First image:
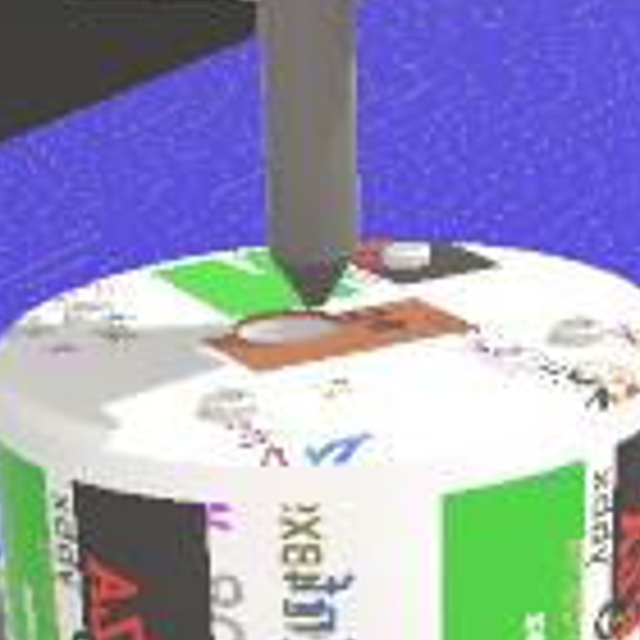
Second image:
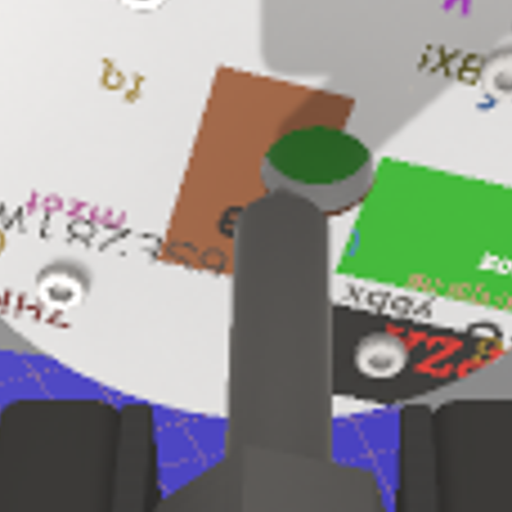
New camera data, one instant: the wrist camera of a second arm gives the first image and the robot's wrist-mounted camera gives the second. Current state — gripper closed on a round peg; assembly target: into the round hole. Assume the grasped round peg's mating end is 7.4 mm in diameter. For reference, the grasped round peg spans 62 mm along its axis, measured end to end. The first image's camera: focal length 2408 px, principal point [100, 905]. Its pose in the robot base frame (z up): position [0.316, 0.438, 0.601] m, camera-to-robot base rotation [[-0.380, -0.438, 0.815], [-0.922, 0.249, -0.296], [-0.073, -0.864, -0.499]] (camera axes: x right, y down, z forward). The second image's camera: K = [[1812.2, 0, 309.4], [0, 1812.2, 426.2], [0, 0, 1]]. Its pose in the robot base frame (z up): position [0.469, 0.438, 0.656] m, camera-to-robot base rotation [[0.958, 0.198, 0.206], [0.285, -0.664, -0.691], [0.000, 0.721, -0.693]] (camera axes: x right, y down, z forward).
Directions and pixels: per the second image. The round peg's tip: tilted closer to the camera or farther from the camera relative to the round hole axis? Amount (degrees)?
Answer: 0°
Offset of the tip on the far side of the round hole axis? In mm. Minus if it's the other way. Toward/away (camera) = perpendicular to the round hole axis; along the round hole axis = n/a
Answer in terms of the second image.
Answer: 0.6
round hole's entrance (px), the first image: [287, 325]
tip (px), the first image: [314, 305]
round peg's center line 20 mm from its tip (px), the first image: [307, 52]
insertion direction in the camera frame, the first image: [0.07, 0.86, 0.50]
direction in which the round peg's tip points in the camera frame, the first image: [0.07, 0.87, 0.50]
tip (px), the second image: [282, 194]
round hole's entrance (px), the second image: [318, 173]
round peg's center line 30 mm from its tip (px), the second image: [278, 476]
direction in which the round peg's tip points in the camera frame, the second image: [0.00, -0.72, 0.69]
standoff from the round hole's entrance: 2.0 mm
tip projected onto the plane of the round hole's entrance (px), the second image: [283, 178]
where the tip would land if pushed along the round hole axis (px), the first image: [315, 329]
